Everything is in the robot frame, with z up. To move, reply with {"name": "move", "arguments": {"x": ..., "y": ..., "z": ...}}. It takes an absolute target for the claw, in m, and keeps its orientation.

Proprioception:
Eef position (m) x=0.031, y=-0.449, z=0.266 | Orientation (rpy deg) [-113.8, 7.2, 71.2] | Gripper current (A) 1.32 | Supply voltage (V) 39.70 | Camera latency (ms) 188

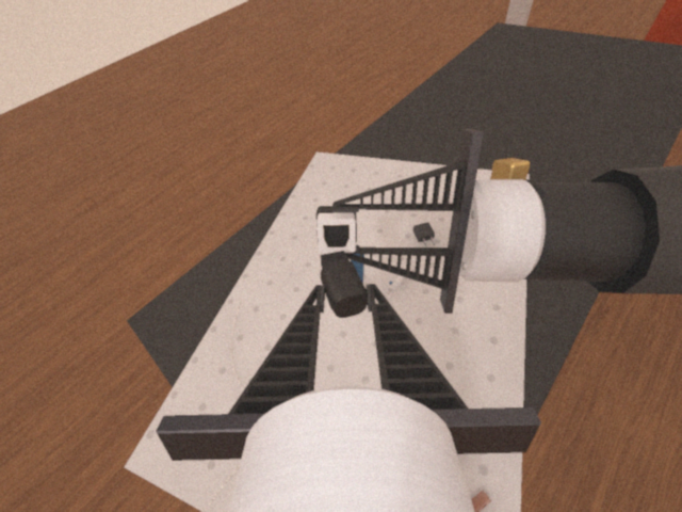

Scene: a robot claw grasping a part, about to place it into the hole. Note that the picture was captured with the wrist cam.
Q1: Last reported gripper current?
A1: 1.32 A
